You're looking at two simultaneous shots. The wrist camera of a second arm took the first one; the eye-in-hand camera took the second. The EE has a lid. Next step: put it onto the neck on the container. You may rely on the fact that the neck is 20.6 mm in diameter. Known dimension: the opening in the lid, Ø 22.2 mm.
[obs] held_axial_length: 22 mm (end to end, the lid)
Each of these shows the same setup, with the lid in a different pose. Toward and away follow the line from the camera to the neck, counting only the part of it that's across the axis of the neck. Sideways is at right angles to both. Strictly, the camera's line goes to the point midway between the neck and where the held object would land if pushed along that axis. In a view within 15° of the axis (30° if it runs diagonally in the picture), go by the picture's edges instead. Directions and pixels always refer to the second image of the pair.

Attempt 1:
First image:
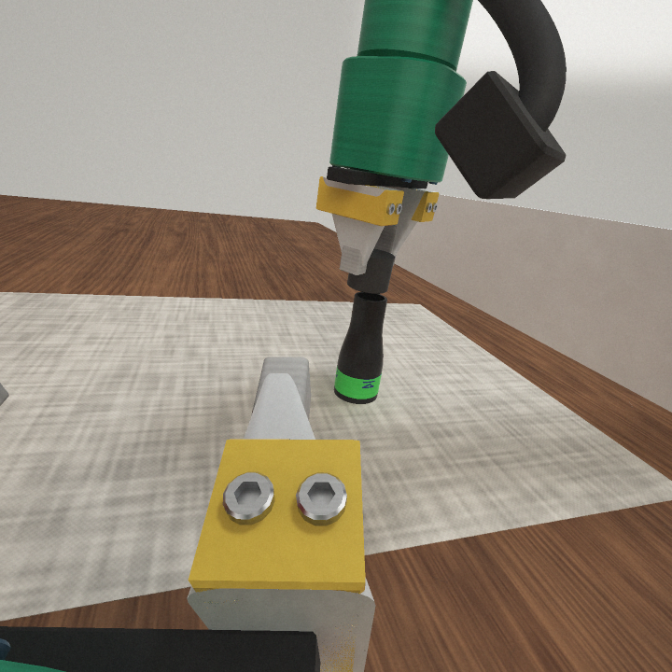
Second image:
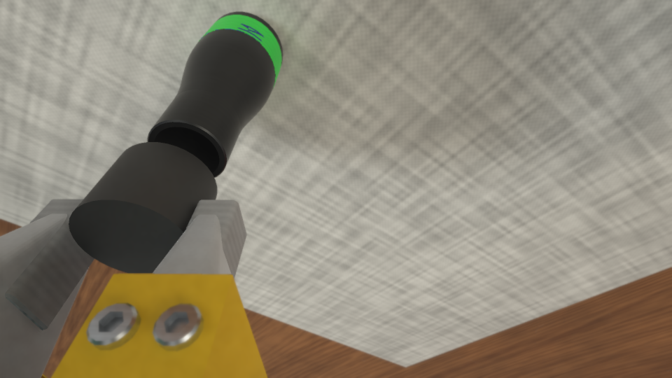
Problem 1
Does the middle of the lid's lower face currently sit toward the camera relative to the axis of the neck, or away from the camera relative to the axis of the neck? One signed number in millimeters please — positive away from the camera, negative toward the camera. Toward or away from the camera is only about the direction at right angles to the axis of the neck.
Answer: 9
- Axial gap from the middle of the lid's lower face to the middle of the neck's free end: 4 mm

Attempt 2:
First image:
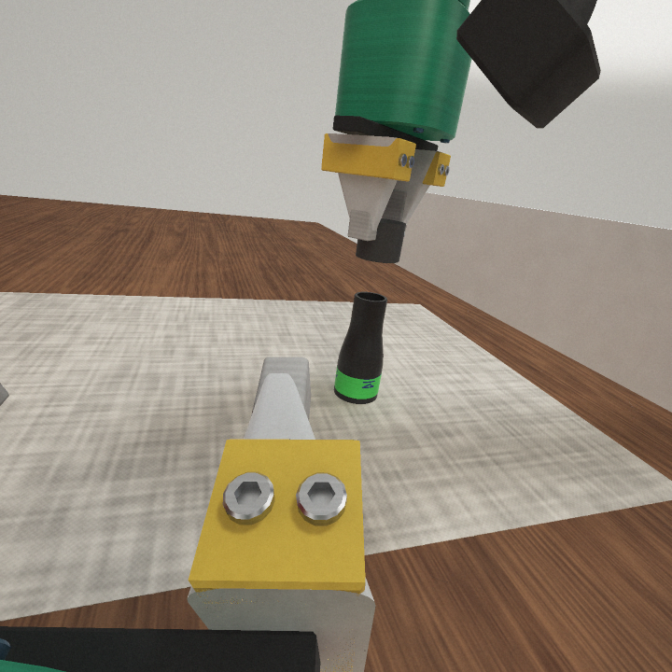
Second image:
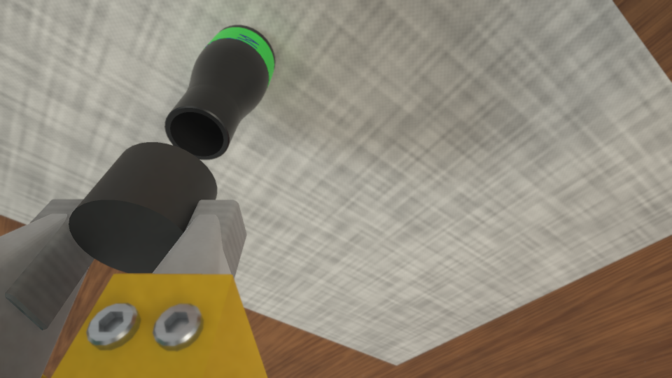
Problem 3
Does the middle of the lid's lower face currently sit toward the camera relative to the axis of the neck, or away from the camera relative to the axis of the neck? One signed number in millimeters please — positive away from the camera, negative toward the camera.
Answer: 0
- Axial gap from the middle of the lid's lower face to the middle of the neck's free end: 24 mm

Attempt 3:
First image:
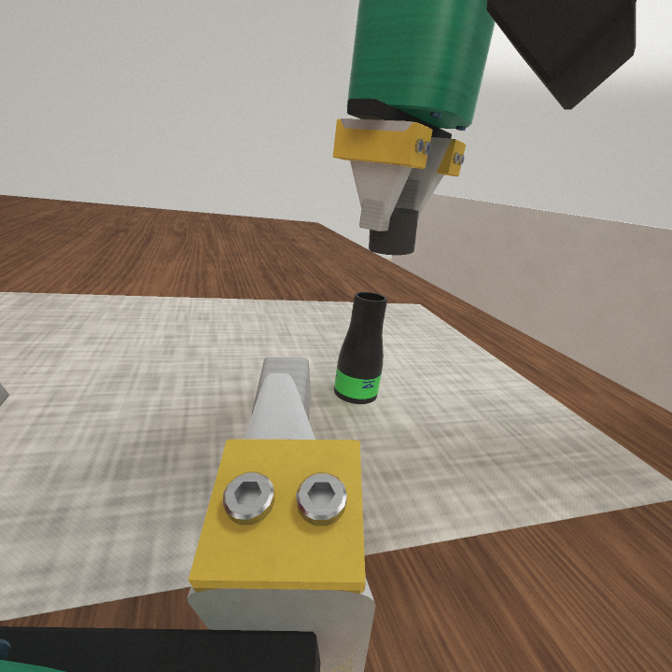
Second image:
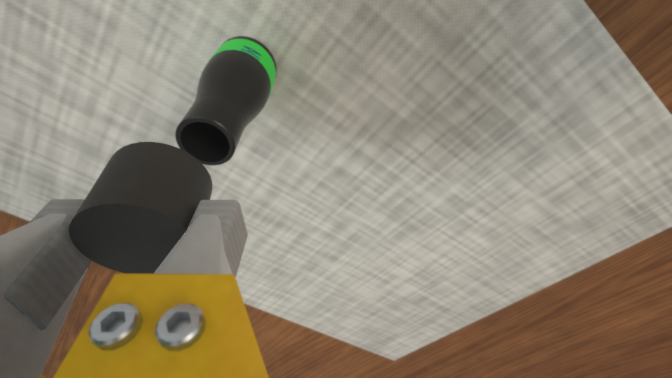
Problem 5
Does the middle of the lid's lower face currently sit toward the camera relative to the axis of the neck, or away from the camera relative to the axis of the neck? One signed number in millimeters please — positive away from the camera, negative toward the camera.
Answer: -6
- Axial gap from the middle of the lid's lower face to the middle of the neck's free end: 30 mm
